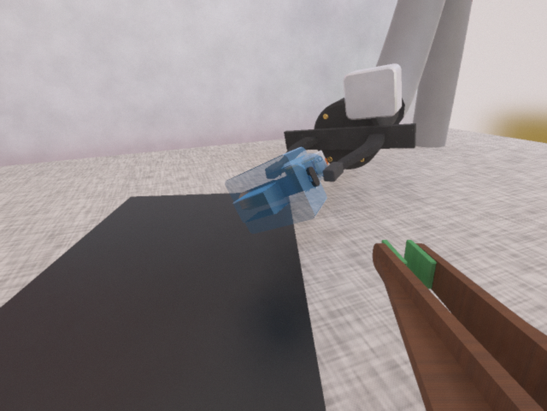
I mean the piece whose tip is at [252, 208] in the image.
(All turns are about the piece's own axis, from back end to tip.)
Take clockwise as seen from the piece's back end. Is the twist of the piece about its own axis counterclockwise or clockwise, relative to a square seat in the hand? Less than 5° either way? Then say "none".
Clockwise
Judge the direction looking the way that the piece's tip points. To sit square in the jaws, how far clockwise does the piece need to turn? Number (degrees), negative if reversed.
-20
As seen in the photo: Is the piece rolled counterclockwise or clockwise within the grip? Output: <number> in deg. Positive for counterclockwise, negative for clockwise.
20
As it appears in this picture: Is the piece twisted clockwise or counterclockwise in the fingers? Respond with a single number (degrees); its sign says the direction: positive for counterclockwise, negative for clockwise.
20
